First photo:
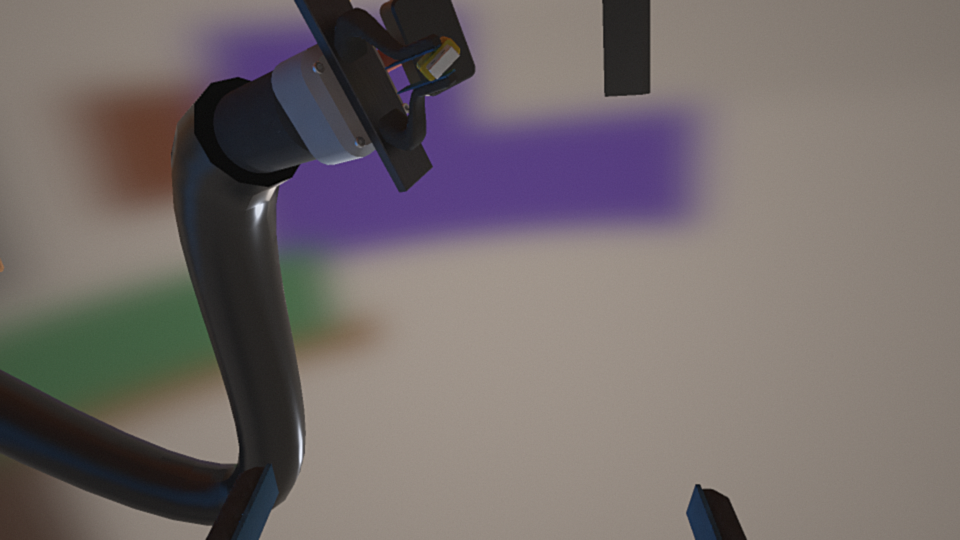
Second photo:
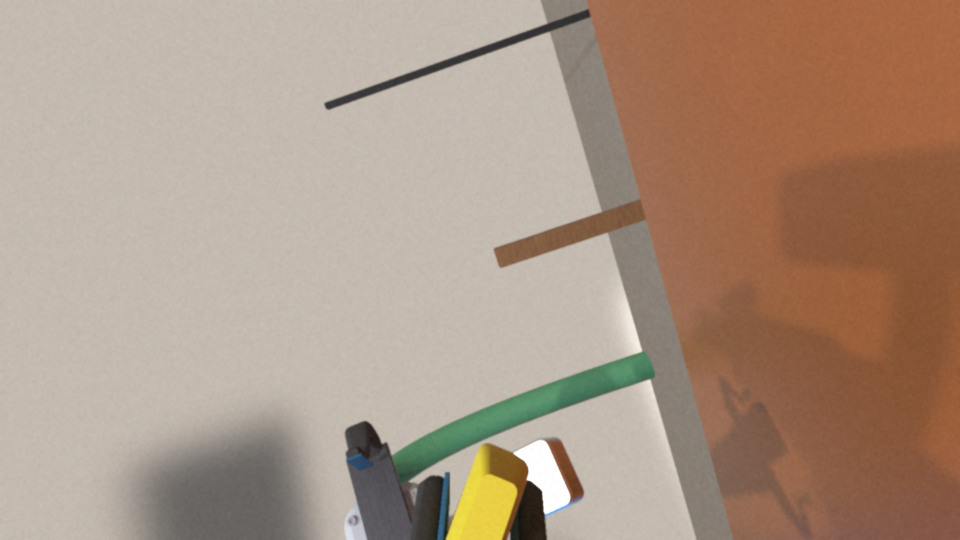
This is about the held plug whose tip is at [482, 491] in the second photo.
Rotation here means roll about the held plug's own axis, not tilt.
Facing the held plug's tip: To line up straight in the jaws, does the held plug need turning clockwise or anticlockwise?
clockwise
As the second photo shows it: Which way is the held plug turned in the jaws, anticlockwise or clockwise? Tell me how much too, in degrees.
clockwise, 19°
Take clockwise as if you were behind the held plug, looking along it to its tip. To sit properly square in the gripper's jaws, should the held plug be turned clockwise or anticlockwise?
anticlockwise
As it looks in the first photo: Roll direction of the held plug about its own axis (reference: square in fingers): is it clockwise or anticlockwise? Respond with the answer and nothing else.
anticlockwise
